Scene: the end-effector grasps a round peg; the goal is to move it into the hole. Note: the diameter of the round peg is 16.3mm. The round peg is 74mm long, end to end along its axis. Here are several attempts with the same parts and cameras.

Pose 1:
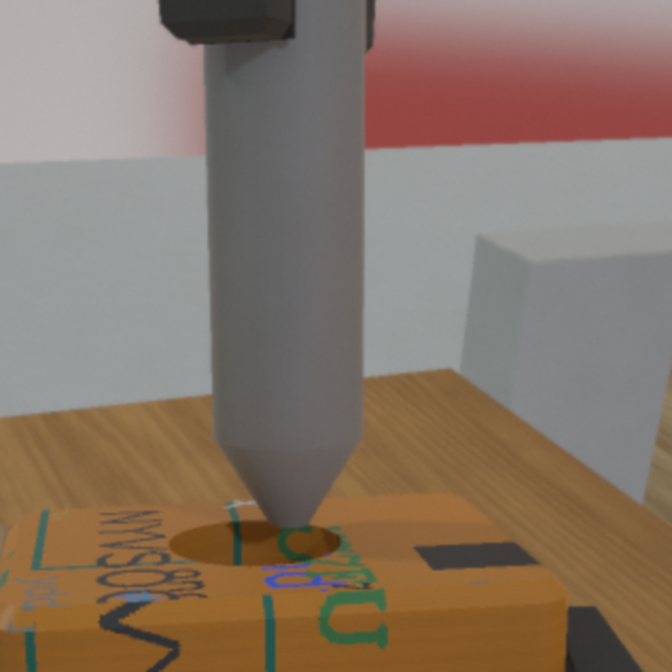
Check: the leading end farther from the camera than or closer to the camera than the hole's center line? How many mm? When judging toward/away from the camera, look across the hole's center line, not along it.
Farther, 3.2 mm
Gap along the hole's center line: 1.2 mm

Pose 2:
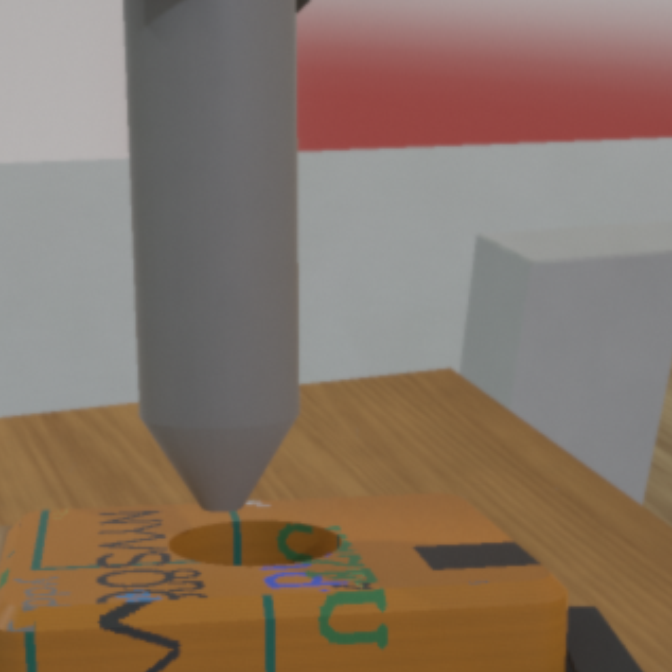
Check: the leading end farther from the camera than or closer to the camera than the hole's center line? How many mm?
Closer, 4.2 mm
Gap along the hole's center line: 5.0 mm

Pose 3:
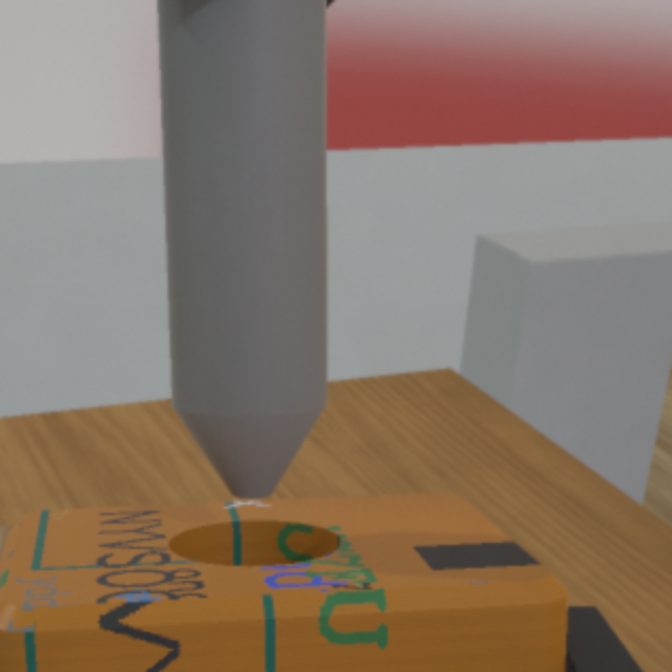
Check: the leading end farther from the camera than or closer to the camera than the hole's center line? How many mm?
Closer, 0.7 mm
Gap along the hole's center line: 5.5 mm

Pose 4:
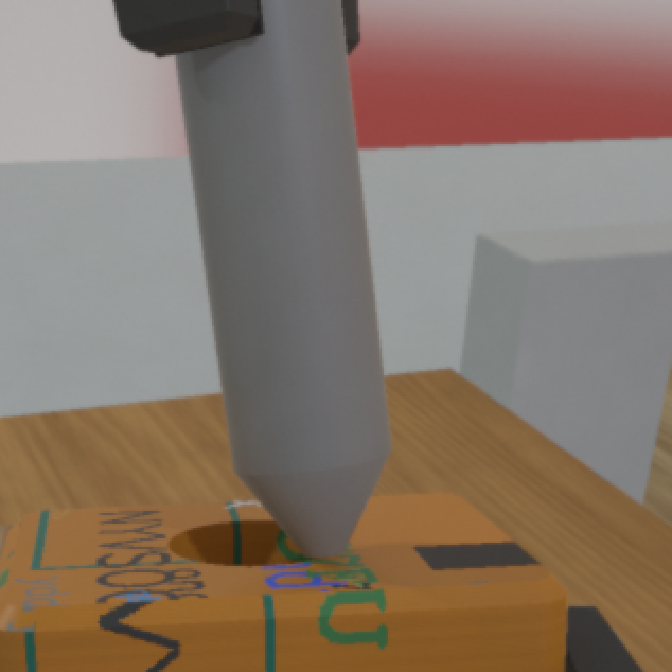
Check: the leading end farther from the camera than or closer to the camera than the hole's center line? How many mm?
Closer, 6.9 mm
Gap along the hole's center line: 0.7 mm
